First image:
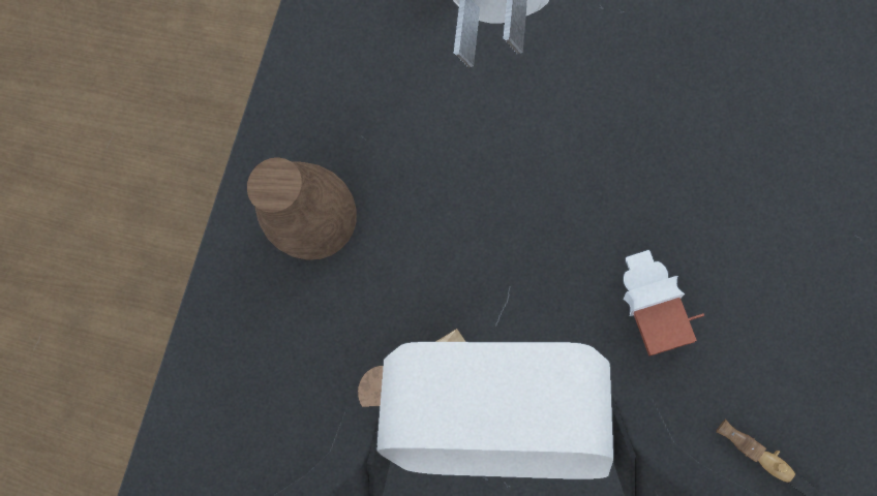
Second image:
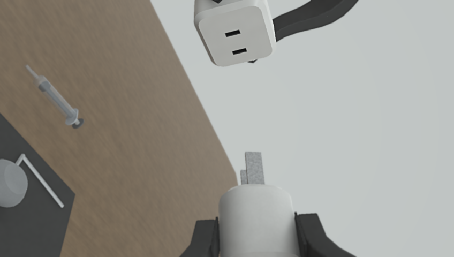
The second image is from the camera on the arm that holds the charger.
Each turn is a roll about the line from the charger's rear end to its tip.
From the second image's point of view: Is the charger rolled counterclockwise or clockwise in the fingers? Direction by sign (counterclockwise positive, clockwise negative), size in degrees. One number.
-11.8

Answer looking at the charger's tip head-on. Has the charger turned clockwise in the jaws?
No
